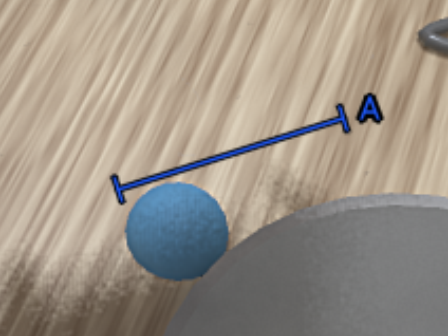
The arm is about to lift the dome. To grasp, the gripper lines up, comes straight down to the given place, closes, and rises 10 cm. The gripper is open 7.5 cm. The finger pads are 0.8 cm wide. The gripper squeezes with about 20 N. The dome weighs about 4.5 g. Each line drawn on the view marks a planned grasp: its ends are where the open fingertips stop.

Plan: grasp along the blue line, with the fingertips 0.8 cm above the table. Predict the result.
A finger catches its edge, and pushes it aside.
